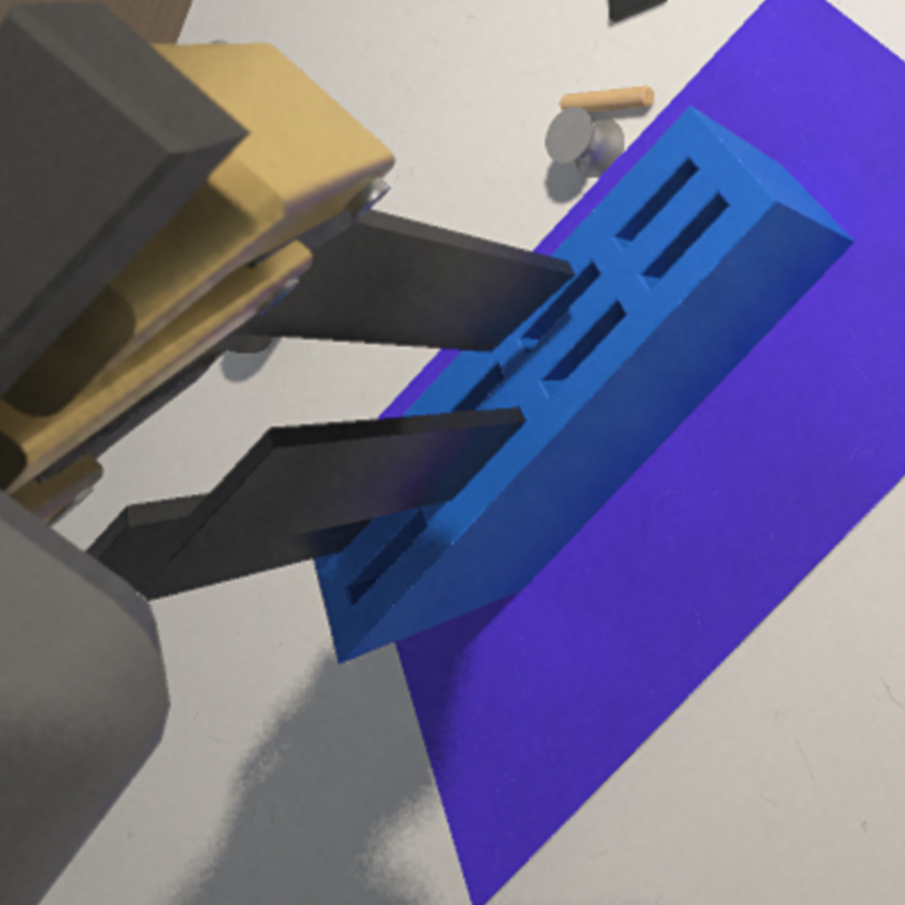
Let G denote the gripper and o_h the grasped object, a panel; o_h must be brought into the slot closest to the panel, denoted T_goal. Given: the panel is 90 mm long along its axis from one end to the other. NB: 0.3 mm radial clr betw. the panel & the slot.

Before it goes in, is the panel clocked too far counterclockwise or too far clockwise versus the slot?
clockwise
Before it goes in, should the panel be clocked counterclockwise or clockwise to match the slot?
counterclockwise
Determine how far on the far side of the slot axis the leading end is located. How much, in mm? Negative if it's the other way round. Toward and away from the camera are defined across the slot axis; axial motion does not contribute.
-3.4
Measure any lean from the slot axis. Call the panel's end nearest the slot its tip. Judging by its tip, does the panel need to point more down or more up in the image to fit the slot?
up
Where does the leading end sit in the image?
(530, 306)
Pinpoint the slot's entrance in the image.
(558, 306)
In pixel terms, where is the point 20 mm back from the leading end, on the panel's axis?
(457, 295)
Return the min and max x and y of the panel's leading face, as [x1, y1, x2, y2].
[486, 261, 576, 352]
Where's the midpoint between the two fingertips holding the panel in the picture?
(244, 255)
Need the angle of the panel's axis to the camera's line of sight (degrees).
43
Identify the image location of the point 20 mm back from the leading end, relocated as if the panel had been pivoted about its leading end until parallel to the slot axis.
(456, 299)
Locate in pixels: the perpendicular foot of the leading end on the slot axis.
(519, 302)
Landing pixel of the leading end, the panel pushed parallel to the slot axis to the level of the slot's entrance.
(569, 310)
